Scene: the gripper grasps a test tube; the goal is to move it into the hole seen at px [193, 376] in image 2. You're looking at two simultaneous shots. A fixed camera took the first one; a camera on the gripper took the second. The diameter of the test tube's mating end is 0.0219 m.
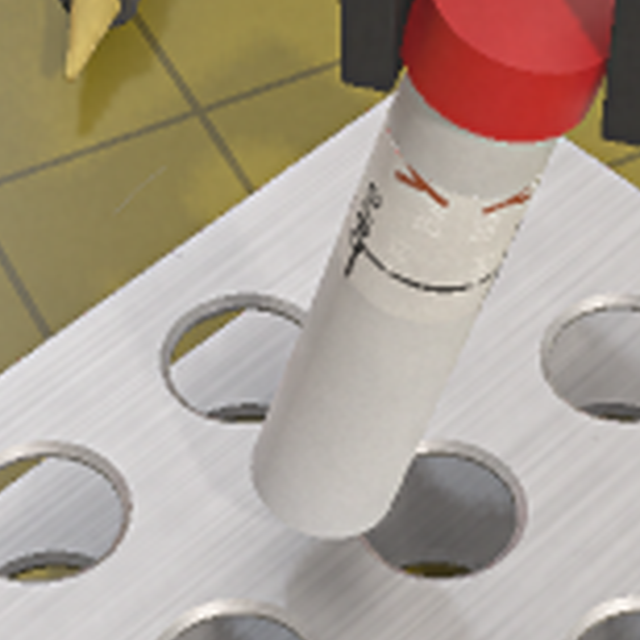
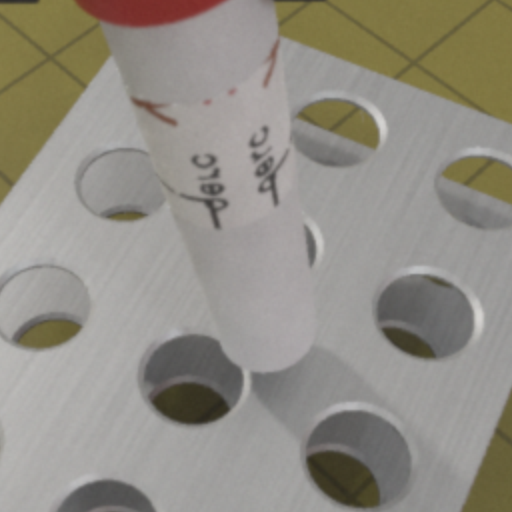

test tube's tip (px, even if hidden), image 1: (321, 478)
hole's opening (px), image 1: (439, 508)
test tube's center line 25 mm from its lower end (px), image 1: (363, 380)
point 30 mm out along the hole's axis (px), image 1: (444, 378)
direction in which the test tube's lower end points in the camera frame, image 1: [-0.29, 0.67, 0.68]
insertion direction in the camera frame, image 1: [-0.05, 0.74, 0.67]
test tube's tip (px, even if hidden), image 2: (267, 330)
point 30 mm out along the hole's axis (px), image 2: (200, 311)
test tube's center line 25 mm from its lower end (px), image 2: (252, 270)
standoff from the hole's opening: 9.7 mm
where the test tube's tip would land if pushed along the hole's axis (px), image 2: (262, 350)
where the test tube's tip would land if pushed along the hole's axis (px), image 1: (321, 519)
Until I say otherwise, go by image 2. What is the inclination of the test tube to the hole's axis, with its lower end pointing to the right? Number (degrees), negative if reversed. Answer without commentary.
14
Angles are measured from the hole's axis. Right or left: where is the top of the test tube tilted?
left
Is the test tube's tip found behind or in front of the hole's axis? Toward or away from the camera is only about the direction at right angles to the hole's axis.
behind
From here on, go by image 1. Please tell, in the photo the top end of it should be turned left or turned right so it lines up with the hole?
left
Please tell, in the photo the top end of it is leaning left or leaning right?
right
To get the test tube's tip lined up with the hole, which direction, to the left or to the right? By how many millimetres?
17.5 mm right
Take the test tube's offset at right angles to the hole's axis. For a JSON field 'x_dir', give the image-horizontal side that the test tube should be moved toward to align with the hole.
right
